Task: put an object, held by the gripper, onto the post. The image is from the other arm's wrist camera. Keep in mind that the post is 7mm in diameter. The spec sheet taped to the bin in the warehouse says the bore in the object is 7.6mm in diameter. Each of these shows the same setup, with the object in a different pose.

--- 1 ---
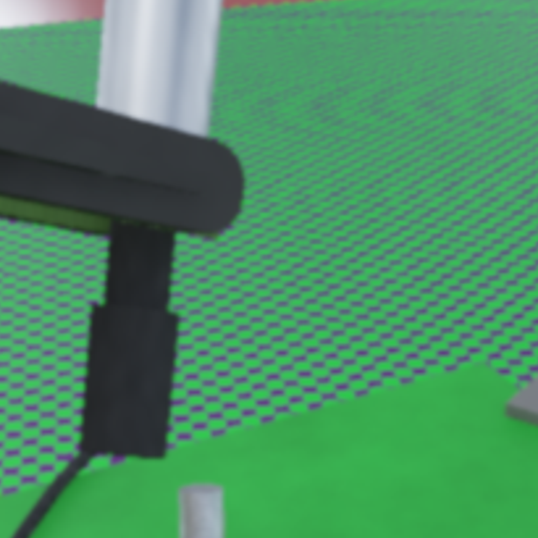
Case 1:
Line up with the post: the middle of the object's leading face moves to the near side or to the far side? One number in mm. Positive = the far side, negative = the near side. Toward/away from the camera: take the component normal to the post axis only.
-18.9
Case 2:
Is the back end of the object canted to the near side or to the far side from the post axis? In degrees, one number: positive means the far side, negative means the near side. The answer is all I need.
6.5
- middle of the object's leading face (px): [122, 453]
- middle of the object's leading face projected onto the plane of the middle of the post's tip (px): [123, 468]

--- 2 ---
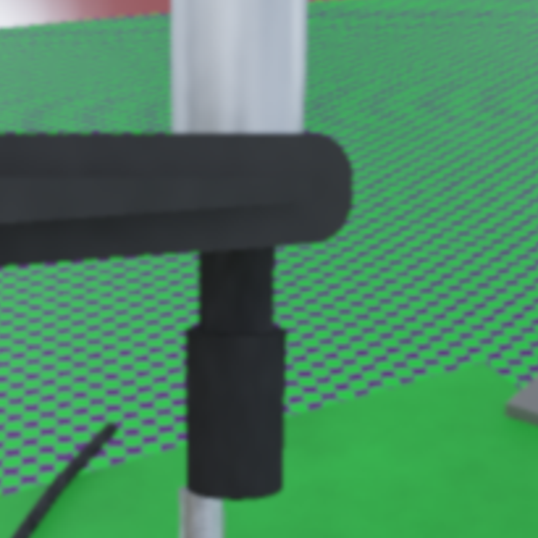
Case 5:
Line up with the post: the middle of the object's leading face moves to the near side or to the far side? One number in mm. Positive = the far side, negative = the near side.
2.7
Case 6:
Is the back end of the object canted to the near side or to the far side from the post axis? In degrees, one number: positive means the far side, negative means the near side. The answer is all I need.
-2.0
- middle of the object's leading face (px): [234, 488]
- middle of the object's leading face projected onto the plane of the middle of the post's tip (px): [234, 491]

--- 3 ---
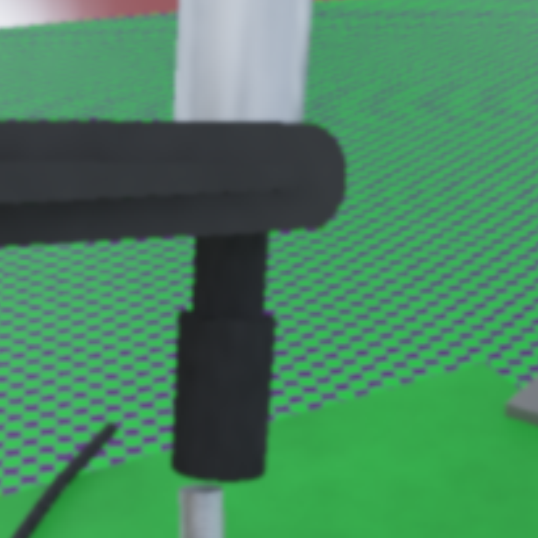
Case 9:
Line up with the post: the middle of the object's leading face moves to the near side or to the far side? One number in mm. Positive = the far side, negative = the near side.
-2.0
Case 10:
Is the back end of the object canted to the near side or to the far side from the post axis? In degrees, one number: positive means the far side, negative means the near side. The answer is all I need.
-2.1
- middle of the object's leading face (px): [218, 471]
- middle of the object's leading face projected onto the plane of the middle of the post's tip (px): [218, 485]

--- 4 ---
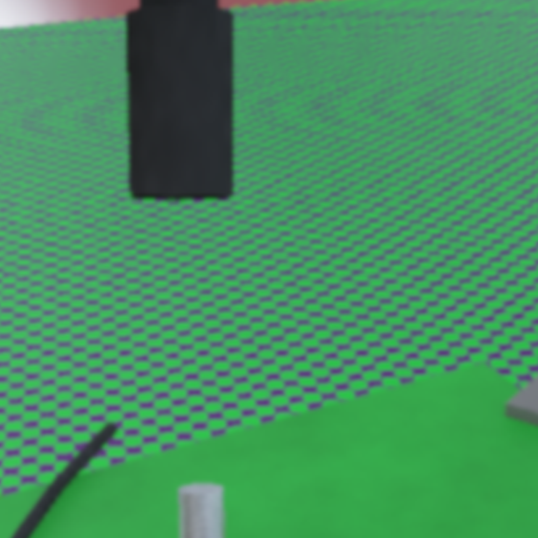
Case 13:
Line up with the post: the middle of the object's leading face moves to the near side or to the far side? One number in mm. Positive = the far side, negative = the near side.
1.4
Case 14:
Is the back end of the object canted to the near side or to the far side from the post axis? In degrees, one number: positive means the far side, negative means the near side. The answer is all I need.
1.2
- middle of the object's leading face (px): [181, 198]
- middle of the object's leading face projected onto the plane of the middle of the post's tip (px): [190, 491]
